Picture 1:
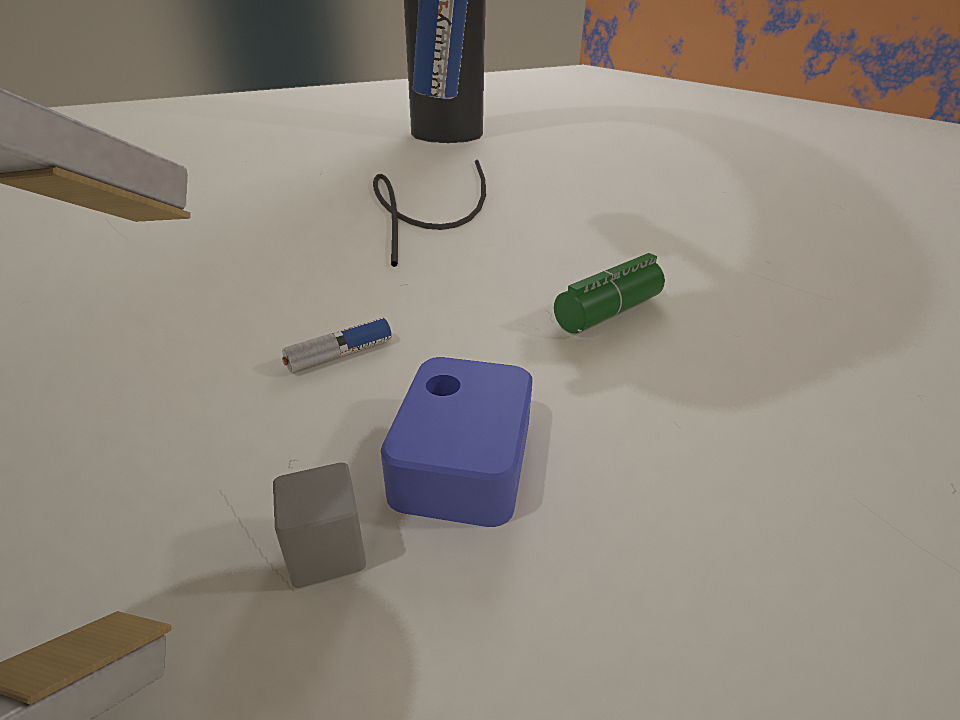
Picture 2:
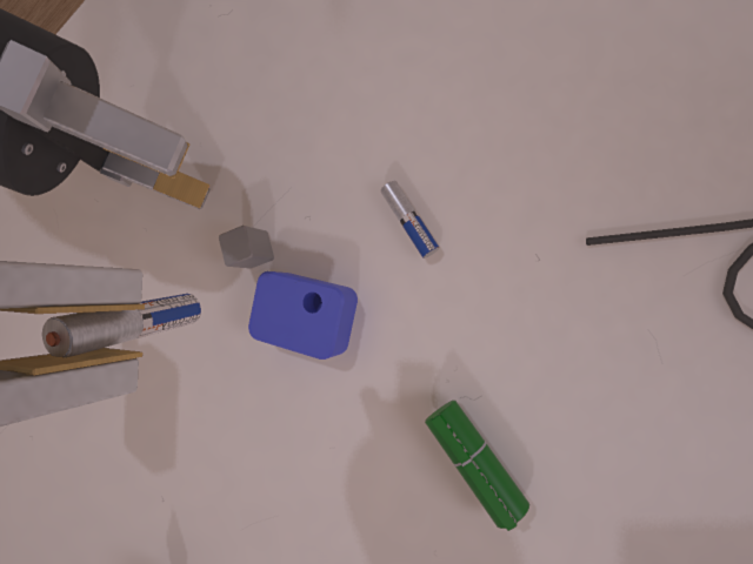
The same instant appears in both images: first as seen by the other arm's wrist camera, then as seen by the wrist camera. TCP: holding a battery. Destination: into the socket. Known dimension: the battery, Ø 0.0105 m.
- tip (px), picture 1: [434, 93]
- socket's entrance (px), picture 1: [443, 385]
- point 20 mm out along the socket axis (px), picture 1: [441, 333]
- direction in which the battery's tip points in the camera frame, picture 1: [-0.15, 0.82, 0.56]
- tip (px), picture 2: [189, 308]
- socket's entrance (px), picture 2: [312, 302]
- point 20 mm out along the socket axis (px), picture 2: [293, 303]
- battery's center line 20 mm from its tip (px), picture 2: [139, 319]
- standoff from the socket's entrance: 87.5 mm
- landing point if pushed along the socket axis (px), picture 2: [310, 302]
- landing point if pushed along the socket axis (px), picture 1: [443, 387]
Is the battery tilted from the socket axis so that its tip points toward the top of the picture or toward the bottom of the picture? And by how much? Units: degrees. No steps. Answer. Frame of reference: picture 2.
up, 7°
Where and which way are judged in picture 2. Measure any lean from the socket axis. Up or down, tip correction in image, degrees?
Down 7°
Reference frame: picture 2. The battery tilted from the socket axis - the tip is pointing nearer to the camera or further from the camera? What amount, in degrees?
0°
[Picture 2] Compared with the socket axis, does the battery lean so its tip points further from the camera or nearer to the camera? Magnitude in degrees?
0°
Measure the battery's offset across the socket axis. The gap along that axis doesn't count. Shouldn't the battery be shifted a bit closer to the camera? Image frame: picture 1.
No
